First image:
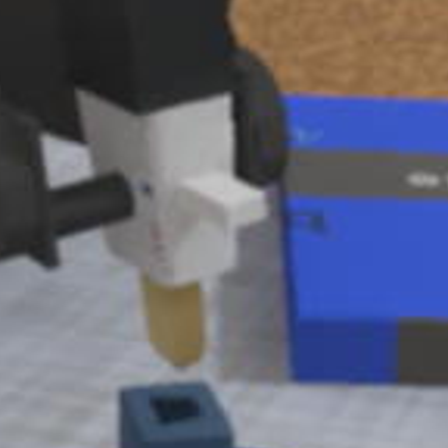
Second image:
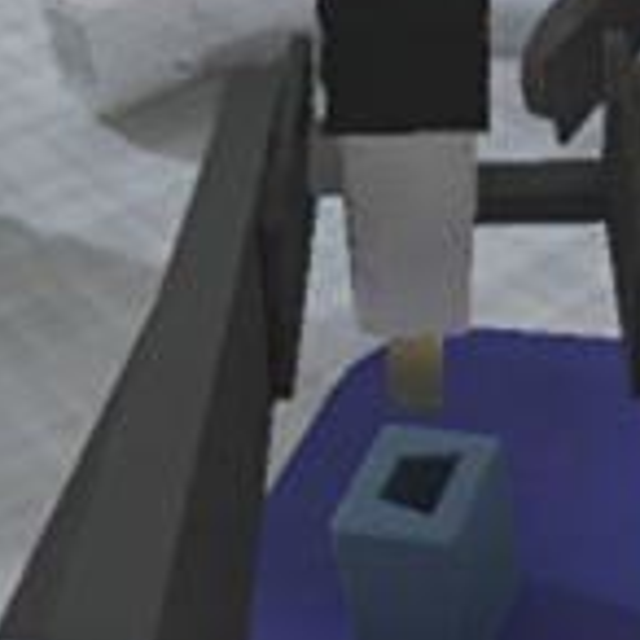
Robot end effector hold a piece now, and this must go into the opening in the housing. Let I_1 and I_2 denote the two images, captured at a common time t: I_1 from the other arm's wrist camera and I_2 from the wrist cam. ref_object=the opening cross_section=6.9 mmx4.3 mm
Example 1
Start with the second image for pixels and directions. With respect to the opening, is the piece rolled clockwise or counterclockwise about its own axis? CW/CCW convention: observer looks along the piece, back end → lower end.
counterclockwise
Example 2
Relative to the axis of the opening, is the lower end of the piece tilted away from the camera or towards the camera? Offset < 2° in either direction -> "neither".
away
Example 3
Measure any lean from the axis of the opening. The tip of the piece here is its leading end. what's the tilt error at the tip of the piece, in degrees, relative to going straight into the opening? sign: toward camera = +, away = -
-3°
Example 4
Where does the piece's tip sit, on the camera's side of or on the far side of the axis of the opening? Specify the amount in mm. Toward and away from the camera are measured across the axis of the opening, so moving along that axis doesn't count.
far side, 2.2 mm
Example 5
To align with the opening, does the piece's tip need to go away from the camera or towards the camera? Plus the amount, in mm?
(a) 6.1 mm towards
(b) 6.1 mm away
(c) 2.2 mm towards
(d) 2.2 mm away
c
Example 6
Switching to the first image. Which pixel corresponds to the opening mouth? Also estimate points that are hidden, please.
(175, 407)
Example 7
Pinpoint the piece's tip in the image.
(181, 360)
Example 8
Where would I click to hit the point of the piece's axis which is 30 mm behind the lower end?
(146, 49)
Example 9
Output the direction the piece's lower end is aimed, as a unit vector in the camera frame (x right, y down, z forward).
[0.05, 0.86, 0.51]
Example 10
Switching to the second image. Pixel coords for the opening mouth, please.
(418, 479)
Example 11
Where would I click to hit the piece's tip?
(417, 395)
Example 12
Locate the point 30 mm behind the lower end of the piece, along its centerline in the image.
(407, 32)
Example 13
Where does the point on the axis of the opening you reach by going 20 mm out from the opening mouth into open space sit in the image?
(381, 258)
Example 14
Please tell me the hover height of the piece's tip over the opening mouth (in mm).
6.2 mm
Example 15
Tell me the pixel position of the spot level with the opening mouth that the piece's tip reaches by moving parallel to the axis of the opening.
(427, 458)
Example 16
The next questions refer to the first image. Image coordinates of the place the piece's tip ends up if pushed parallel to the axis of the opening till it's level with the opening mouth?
(181, 417)
